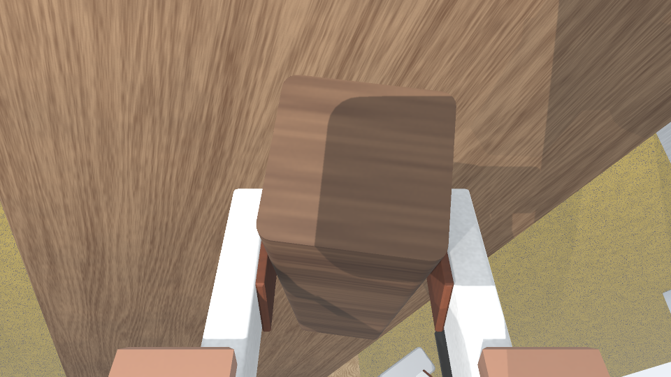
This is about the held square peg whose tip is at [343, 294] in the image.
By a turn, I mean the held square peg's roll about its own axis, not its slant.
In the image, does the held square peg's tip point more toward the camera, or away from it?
away
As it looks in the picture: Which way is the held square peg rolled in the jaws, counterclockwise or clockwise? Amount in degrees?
clockwise, 7°
